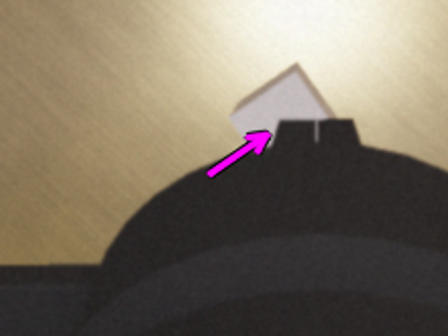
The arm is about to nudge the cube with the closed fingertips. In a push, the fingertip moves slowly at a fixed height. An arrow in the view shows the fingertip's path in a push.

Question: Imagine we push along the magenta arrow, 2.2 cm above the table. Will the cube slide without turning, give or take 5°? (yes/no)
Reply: yes
